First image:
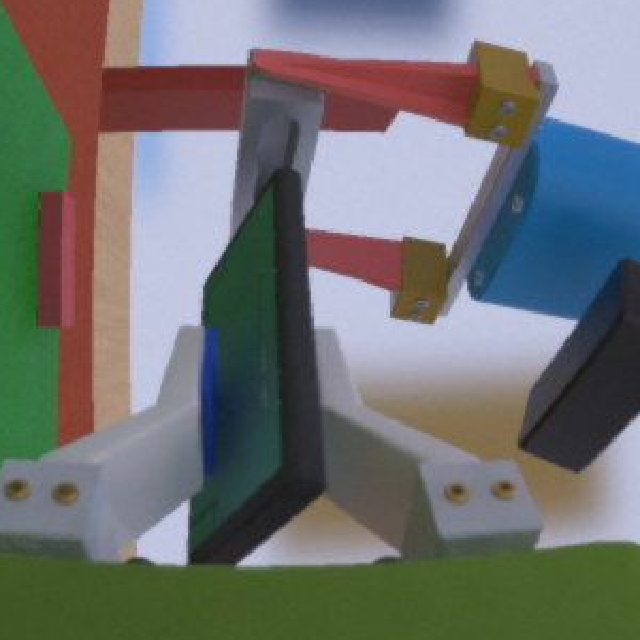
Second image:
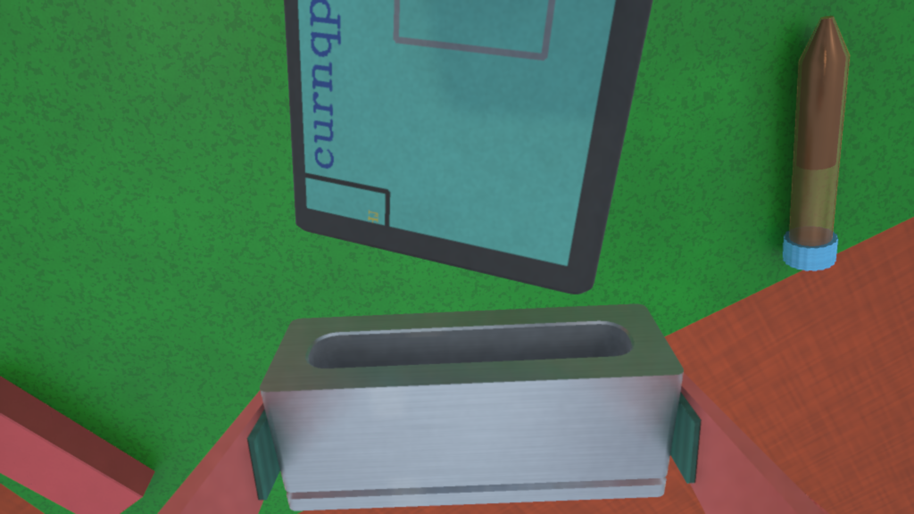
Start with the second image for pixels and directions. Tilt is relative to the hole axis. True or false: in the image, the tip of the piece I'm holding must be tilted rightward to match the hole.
True

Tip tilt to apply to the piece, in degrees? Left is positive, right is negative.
-7°

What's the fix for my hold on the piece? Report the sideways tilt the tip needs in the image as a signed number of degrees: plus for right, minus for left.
7°

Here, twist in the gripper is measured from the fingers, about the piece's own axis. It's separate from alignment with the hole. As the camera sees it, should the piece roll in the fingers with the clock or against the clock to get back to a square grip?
against the clock

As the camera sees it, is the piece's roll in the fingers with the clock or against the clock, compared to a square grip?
with the clock

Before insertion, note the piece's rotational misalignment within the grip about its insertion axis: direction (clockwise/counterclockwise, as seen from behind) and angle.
Clockwise, 26°

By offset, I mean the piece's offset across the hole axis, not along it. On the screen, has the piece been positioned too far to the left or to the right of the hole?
It has been positioned too far to the left.

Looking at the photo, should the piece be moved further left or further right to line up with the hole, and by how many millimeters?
Further right, 4.8 mm

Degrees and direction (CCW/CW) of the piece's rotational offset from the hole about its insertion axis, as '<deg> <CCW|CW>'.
21 CW

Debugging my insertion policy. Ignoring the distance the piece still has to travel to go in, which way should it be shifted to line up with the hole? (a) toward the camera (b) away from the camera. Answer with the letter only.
a

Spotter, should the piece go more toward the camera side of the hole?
Yes

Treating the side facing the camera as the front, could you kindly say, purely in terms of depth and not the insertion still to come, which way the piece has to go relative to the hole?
Toward the front
